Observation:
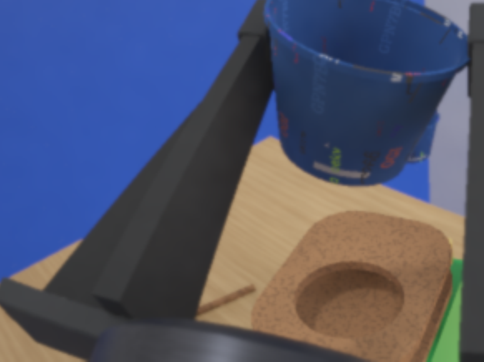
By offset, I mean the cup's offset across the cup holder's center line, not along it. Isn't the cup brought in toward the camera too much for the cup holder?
Yes
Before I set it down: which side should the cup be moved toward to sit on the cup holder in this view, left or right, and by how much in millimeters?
Left, 5 millimeters
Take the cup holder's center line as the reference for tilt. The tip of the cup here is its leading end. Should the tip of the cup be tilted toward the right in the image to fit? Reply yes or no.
yes
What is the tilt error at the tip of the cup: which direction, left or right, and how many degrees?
Left, 14°
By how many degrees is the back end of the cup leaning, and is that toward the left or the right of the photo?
14°, toward the right.
